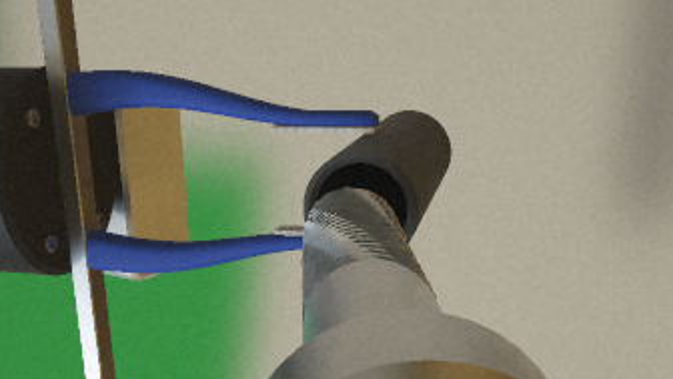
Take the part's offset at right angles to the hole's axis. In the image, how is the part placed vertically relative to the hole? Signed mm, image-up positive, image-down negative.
-2.5 mm
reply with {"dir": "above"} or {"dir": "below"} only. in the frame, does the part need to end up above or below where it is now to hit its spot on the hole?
{"dir": "above"}
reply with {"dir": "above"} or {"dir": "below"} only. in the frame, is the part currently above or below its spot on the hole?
{"dir": "below"}
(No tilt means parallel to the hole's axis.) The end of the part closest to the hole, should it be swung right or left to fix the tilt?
It should be swung right.
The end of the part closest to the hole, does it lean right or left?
It leans left.
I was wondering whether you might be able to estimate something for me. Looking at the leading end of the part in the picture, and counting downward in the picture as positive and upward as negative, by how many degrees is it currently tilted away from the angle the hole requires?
+1.7°
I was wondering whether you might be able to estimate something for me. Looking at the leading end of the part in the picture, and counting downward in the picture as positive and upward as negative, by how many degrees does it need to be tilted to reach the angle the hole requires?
-1.7°
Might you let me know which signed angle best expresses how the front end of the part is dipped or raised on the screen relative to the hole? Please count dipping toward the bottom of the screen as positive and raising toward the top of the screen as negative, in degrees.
+1.7°
